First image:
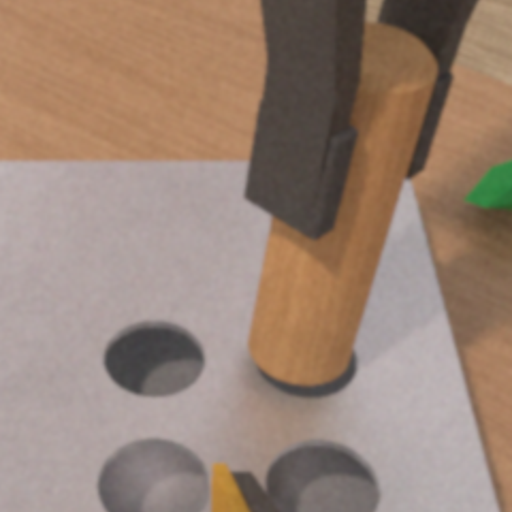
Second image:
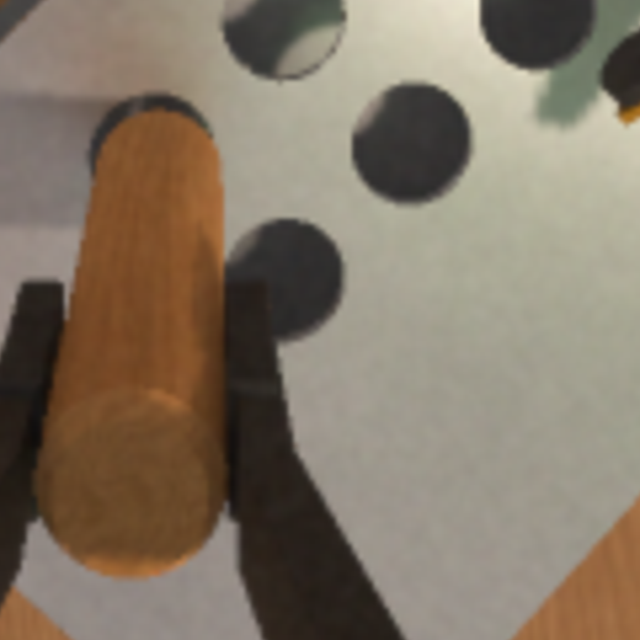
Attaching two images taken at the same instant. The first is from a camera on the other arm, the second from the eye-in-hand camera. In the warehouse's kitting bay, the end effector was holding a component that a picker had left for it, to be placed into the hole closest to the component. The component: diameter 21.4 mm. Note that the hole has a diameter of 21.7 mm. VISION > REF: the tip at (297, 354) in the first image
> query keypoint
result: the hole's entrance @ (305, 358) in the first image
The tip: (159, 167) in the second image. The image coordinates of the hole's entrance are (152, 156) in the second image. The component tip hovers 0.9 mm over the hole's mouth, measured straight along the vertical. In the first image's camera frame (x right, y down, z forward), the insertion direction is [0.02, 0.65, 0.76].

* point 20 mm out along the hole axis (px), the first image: (318, 291)
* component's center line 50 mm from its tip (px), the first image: (347, 152)
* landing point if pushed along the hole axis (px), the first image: (296, 357)
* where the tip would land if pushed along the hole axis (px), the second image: (159, 164)
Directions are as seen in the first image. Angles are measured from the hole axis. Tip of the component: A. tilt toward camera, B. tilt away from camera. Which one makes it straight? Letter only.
B
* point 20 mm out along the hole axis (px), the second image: (157, 222)
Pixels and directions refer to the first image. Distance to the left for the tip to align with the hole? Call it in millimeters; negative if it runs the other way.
-2.0
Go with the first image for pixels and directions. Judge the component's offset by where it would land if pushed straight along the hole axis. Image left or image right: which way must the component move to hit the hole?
Image right
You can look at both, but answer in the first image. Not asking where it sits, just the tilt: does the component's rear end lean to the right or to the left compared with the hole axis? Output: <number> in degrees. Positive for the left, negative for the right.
-3
